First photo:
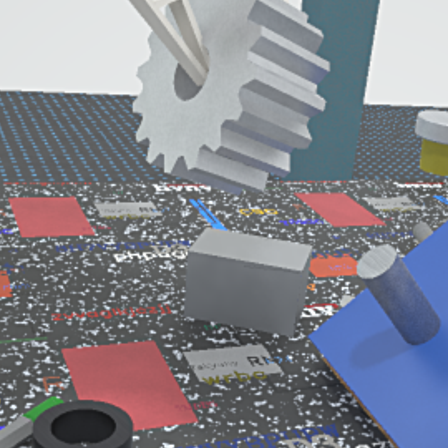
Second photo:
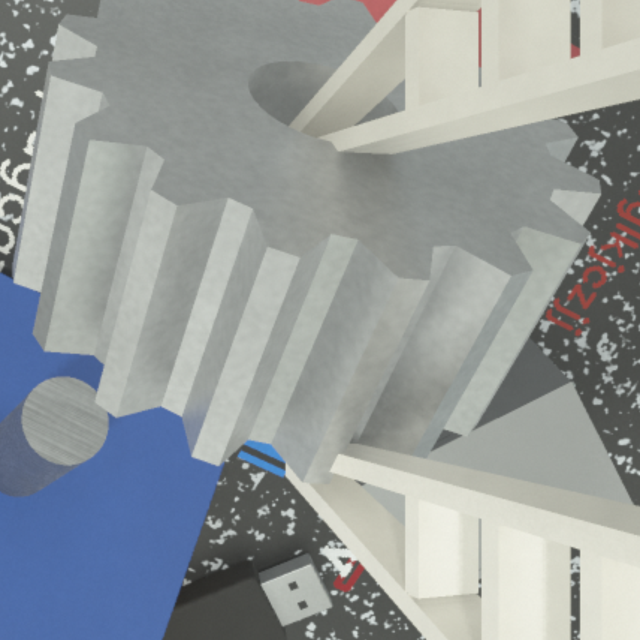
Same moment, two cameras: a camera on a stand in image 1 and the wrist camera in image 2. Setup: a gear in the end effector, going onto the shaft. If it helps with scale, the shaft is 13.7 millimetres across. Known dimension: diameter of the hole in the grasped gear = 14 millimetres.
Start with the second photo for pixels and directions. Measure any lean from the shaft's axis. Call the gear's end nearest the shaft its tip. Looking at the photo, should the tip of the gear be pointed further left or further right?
It should be pointed further left.
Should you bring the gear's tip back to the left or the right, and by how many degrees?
The left, 3°
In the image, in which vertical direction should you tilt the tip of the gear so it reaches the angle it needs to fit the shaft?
Up
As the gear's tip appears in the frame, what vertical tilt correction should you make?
Tip tilted up
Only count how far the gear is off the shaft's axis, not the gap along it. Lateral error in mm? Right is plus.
3.5 mm
